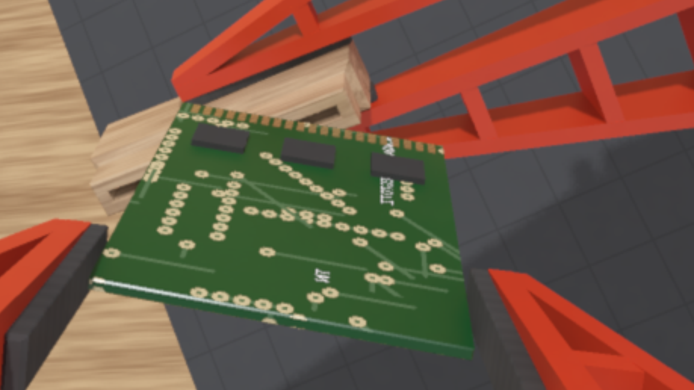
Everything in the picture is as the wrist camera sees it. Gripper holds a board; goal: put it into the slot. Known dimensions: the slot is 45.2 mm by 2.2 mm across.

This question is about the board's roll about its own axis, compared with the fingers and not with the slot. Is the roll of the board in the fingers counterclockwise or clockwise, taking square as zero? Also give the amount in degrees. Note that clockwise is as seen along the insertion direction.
3 degrees clockwise

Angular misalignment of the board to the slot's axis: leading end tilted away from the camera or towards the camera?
away

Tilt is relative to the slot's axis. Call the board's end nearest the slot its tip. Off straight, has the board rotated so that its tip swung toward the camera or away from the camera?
Away from the camera

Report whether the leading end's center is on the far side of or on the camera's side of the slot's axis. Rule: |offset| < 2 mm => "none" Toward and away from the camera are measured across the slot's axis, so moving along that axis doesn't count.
camera's side

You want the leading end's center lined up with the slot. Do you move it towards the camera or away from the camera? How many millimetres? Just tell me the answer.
10.3 mm away

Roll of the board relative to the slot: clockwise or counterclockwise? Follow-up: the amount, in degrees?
32 degrees clockwise

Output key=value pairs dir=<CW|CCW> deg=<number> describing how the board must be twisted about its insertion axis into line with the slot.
dir=CCW deg=32

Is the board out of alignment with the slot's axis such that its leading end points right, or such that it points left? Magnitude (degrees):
2 degrees right

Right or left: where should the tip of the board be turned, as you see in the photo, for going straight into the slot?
left
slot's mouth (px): [221, 155]
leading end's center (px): [310, 127]
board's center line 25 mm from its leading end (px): [299, 192]
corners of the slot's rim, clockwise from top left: [107, 192], [335, 106], [340, 117], [113, 201]
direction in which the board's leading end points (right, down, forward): [0.12, -0.29, 0.95]
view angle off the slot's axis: 29 degrees
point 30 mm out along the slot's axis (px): [196, 249]
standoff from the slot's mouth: 3.6 mm
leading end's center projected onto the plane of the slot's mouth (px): [311, 118]
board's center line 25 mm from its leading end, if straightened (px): [304, 202]
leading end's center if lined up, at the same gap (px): [218, 165]
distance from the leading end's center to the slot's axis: 17.8 mm
